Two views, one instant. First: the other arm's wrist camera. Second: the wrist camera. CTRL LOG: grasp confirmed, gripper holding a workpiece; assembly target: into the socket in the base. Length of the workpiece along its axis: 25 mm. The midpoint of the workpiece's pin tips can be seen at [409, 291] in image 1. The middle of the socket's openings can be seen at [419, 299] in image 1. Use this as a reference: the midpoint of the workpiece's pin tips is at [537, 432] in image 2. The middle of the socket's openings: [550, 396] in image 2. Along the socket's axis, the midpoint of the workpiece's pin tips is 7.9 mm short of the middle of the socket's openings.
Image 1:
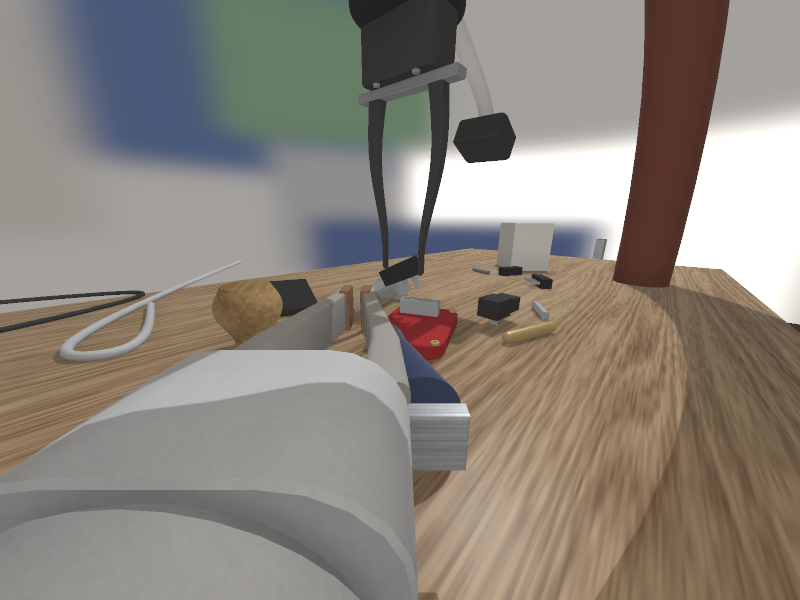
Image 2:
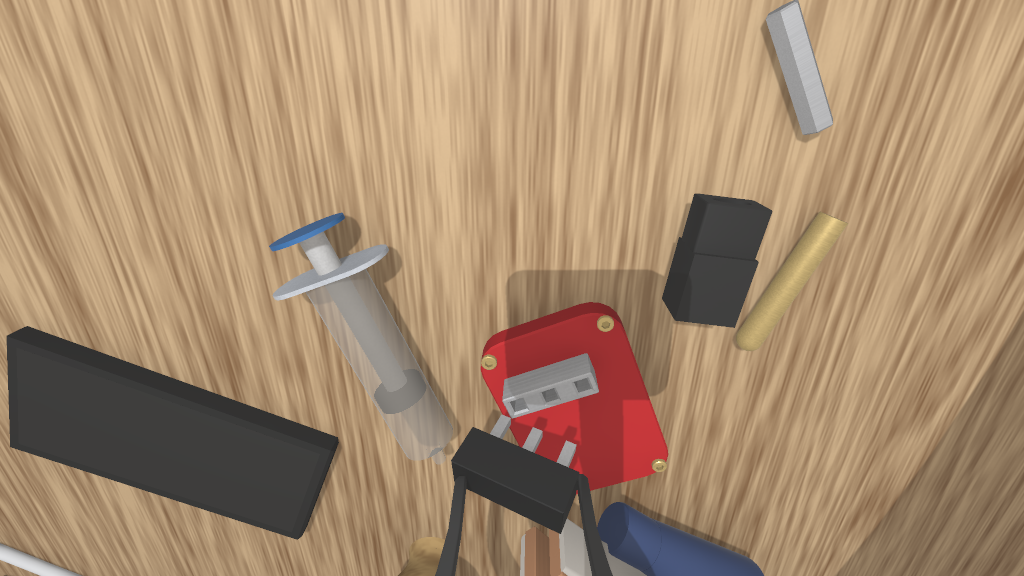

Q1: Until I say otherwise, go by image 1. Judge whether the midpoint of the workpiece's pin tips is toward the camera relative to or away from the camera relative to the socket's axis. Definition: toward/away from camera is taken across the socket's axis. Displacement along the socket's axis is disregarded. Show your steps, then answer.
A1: Image 1: leading end at [409, 291], socket at [419, 299]
Image 2: leading end at [537, 432], socket at [550, 396]
Let g be the gap along the axis, d the offset away from image 1's camera, and s the offset to the right in image 1
s ≈ -8.8 mm
In image 1 it looks 6.4 mm out along the axis: 0.96 g + 0.28 d + 0.01 s = 6.4
In image 2 it looks 11.6 mm out along the axis: 0.62 g - 0.65 d - 0.45 s = 11.6
Solving: g = 8.0 mm, d = -4.2 mm
Final answer: toward
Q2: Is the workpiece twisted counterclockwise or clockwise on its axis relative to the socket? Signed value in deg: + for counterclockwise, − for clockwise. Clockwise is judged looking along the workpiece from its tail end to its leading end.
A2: -26
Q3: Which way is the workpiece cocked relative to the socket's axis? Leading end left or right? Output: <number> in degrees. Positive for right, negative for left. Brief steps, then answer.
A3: Leading end at [409, 291]
20 mm back along its center line: [399, 269]
If it were straight, that would be at [410, 267]
The difference has a component of 10.7 px left
At about 1.22 px/mm, that's 10.7 / 1.22 = 8.8 mm
Its tail end leans asin(8.8 / 20) = 26° that way, so its leading end points right
Final answer: 26
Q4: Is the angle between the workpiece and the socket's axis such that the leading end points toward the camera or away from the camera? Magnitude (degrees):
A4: 6° toward
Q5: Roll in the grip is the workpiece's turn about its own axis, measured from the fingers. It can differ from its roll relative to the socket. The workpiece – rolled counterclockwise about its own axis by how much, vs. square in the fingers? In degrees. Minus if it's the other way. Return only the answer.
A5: -1
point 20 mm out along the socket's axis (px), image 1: [420, 276]
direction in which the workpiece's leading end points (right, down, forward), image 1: [0.43, 0.89, 0.14]
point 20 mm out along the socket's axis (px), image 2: [552, 437]
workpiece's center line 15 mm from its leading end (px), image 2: [519, 468]
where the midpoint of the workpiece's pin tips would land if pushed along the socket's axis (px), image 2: [537, 416]
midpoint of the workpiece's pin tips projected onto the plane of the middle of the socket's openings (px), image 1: [409, 300]
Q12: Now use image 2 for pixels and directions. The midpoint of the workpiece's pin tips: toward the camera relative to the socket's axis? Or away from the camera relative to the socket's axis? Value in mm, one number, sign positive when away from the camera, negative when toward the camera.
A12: 8.6
